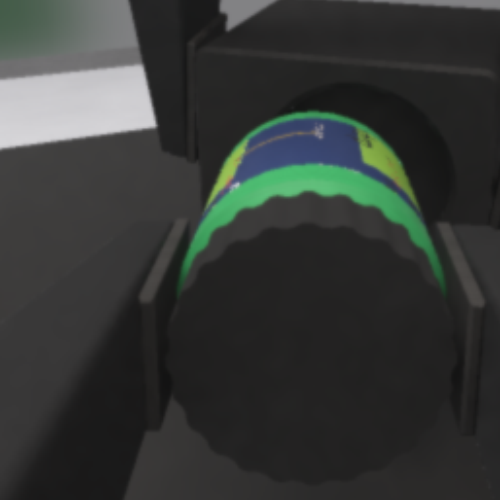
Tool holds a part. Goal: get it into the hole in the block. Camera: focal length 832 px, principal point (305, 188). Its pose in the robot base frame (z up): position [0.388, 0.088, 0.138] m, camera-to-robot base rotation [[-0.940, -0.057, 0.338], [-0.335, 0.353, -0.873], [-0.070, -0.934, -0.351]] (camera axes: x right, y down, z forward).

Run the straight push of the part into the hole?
No. Swing the part's tail end 16° left and 7° down in the image, pivoting on its leading end. Move the part 4.7 mm right. Then slide it straight in.

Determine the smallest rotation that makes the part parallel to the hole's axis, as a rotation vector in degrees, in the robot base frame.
[-6, -1, -16]

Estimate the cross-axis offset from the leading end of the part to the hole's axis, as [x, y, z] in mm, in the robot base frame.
[-4.7, -0.2, -0.2]

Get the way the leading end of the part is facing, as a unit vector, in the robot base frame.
[0.33, -0.94, -0.06]

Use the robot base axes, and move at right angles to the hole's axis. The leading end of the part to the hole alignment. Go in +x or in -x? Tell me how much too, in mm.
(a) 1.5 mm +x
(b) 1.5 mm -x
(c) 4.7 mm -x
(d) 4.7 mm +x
c

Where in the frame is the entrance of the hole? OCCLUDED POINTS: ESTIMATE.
(354, 180)

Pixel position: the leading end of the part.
(312, 206)

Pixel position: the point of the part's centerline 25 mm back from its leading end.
(312, 256)

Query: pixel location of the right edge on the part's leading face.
(399, 209)

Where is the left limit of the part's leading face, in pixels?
(226, 202)

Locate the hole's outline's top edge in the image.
(356, 89)

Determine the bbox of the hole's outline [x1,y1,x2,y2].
[265, 89, 449, 264]

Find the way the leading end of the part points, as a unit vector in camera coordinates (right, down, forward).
[0.01, -0.29, 0.96]

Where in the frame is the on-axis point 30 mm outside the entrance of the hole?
(311, 250)

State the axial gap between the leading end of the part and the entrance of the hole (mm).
13.2 mm

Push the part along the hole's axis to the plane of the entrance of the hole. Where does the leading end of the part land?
(331, 178)

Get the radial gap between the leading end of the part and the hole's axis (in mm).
4.7 mm

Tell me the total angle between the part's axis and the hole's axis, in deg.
17°
